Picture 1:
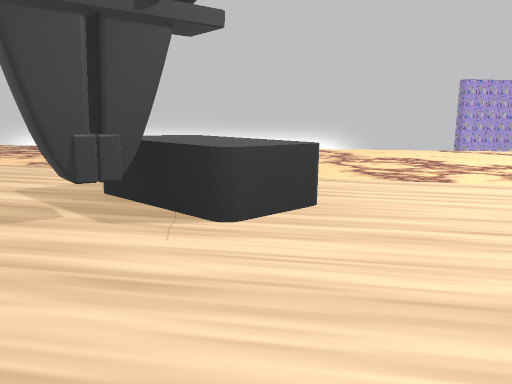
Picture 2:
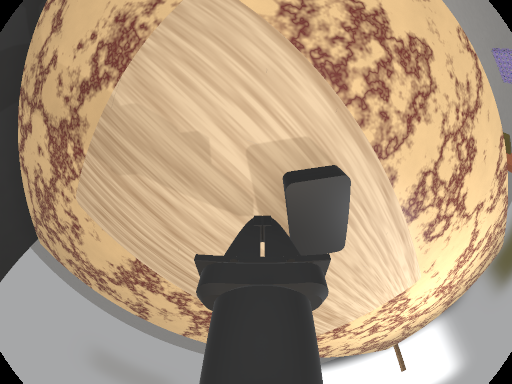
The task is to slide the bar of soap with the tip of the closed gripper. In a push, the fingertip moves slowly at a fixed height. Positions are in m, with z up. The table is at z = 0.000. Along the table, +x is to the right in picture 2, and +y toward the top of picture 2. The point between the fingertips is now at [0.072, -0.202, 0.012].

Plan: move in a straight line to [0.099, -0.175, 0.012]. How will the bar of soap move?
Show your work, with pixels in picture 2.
The push goes from [262, 223] to [296, 196].
In picture 2, it goes mostly right.
The center of mass is at [316, 215].
The push's line passes above the center of mass.
Pushing right, above the center of mass, turns it clockwise.
Answer: It slides, and turns clockwise by about 30° (seen from above).

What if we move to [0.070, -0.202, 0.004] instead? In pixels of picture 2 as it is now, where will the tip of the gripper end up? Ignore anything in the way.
[260, 218]
